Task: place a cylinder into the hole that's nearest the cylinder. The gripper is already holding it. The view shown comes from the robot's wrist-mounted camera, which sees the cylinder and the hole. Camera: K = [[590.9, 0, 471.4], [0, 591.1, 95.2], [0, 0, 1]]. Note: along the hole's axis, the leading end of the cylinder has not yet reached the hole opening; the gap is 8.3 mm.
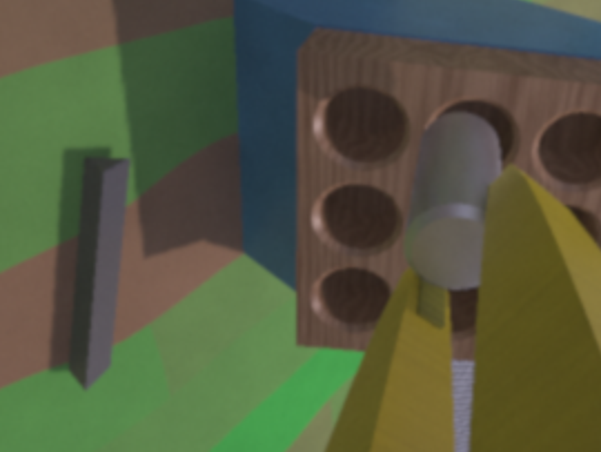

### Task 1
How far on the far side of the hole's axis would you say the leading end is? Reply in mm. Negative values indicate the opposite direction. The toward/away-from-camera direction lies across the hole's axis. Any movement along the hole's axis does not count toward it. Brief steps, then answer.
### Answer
Leading end at (459, 144), hole at (472, 140)
Gap along the axis ≈ 8.3 mm
Pushed straight in, it lands at (460, 132)
Its miss has a component of 8.0 px towards the camera
Scale that way ≈ 2.81 px/mm
Offset = 8.0 / 2.81 = 2.8 mm
So: -2.8
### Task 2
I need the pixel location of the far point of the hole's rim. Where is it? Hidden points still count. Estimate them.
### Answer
(471, 176)
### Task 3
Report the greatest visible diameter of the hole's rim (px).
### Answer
84 px
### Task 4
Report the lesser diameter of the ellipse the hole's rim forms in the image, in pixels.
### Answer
74 px
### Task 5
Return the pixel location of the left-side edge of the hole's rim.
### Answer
(430, 139)
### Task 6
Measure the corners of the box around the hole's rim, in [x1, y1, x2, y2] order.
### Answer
[430, 102, 514, 176]
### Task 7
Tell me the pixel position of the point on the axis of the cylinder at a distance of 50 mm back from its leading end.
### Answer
(455, 249)
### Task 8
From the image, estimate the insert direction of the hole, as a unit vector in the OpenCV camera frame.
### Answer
[0.00, -0.40, 0.92]
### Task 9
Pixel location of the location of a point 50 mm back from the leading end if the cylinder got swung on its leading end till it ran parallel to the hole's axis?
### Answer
(455, 249)
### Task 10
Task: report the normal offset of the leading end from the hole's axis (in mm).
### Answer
4.8 mm
